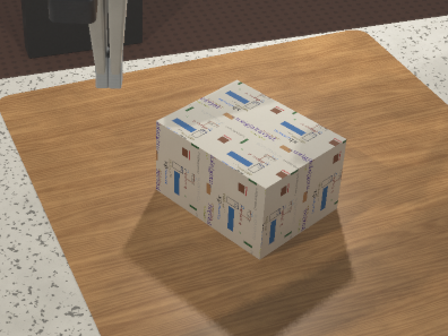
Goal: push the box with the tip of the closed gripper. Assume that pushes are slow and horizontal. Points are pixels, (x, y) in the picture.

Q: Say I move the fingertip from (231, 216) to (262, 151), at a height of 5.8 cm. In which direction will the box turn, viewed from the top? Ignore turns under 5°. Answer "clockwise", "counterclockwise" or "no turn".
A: counterclockwise

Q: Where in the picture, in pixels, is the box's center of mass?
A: (247, 165)

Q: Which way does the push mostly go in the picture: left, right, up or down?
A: up
